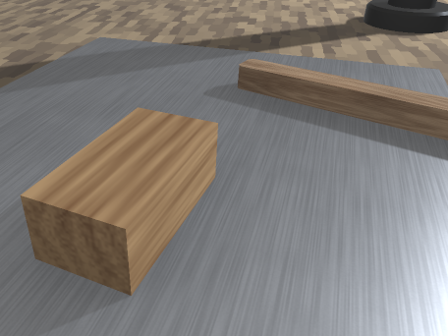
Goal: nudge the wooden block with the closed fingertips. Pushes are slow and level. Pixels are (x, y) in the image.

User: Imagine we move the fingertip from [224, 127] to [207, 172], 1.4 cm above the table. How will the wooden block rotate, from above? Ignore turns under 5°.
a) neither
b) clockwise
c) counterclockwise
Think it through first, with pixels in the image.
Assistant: In the image, it goes mostly down.
The center of mass is at [135, 184].
The push's line passes right of the center of mass.
Pushing down, right of the center of mass, turns it clockwise.
Answer: b
